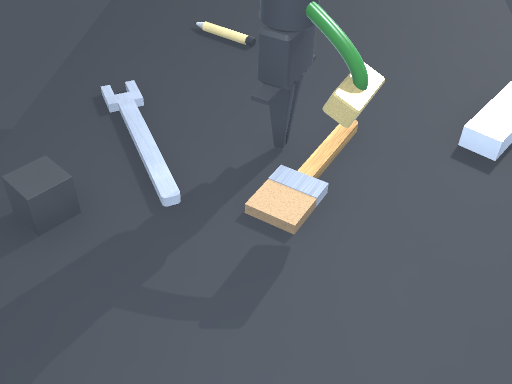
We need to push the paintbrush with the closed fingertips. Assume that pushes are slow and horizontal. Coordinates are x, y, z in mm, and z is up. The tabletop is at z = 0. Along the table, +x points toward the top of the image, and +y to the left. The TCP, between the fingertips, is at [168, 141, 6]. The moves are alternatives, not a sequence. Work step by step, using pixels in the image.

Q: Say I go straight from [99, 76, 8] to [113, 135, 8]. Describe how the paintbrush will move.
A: Center of mass: [304, 178]
Path: [346, 184] to [288, 174]
Looking along the push, its line passes 1 mm left of the center of mass.
That leaves almost no lever to turn it.
Answer: It slides along with almost no turn.

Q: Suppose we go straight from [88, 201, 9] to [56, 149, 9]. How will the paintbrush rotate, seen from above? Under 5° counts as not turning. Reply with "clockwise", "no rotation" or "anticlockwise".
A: Center of mass: [304, 178]
Path: [224, 189] to [276, 211]
Looking along the push, its line passes 62 mm right of the center of mass.
Pushing on the right turns it counterclockwise.
Answer: anticlockwise
